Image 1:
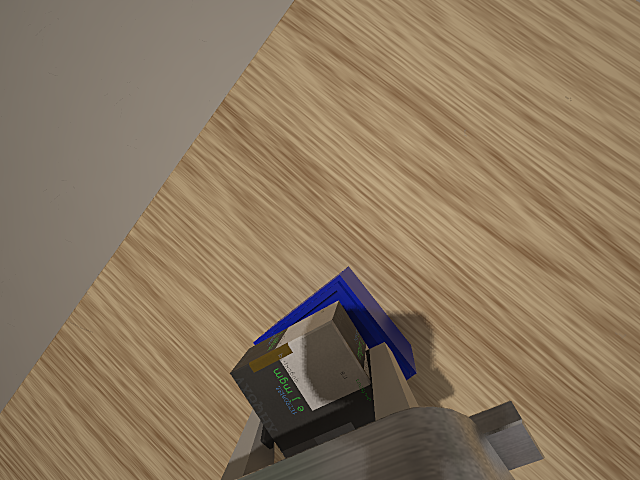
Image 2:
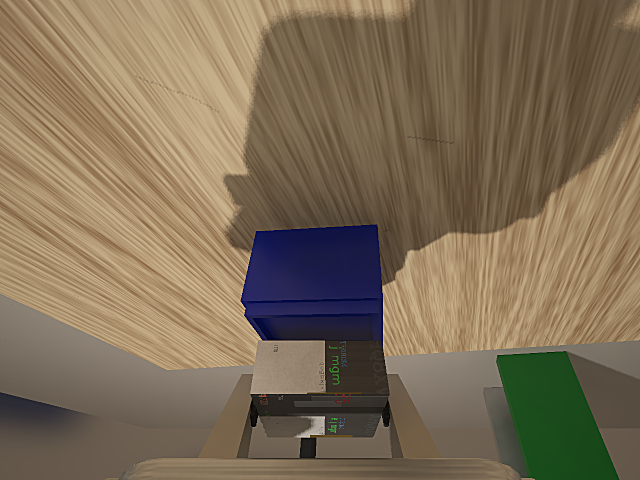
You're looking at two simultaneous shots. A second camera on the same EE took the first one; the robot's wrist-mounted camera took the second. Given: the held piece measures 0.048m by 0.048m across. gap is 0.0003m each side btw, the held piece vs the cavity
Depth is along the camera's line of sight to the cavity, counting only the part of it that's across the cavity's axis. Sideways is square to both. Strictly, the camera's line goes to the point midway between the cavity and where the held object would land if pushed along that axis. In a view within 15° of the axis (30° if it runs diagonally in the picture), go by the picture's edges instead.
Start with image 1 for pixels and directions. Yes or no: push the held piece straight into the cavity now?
No. Swing the held piece's tail end 4 degrees left and 7 degrees toward the camera, pivoting on its leading end. Twist it 8 degrees counterclockwise, as seen from its tail end. Move the held piece 1.5 mm right. Then push it straight in.
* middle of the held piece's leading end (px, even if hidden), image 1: (321, 370)
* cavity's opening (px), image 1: (328, 361)
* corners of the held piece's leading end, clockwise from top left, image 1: (251, 348), (338, 301), (395, 393), (305, 431)
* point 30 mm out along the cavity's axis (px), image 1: (315, 392)
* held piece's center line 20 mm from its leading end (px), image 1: (312, 399)
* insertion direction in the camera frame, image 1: [0.20, -0.03, 0.98]
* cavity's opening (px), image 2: (319, 340)
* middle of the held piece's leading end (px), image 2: (320, 366)
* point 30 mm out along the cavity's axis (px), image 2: (315, 413)
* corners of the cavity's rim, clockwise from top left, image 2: (252, 318), (371, 316), (374, 358), (280, 358)
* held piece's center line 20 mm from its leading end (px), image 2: (320, 416)
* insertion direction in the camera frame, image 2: [0.05, -0.78, 0.62]
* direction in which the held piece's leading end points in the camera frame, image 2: [0.00, -0.70, 0.72]
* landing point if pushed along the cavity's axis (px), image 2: (321, 341)
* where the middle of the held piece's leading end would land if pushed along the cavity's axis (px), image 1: (326, 359)

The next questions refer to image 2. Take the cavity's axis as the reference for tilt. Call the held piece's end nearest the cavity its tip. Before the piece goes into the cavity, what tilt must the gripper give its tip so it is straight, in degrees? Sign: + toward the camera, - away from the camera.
+8°

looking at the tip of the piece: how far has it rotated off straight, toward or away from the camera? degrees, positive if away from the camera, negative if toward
+8°
